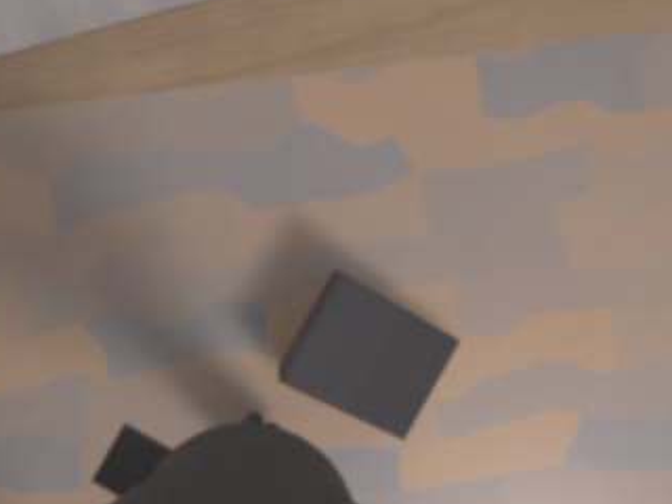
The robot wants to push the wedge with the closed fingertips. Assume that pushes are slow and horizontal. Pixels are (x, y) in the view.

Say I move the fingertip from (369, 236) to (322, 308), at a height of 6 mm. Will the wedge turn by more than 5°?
Yes
